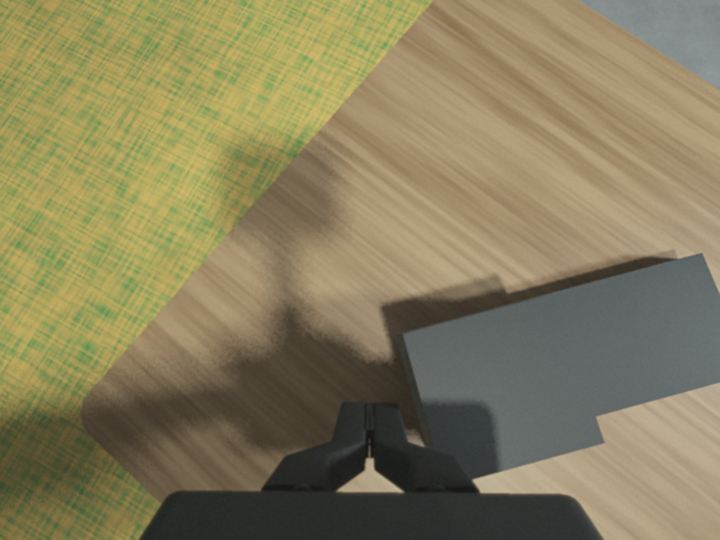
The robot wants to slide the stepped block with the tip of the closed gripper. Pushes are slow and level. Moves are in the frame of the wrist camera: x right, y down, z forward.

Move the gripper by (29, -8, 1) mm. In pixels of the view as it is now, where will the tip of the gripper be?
(444, 395)

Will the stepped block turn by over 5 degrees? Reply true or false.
false
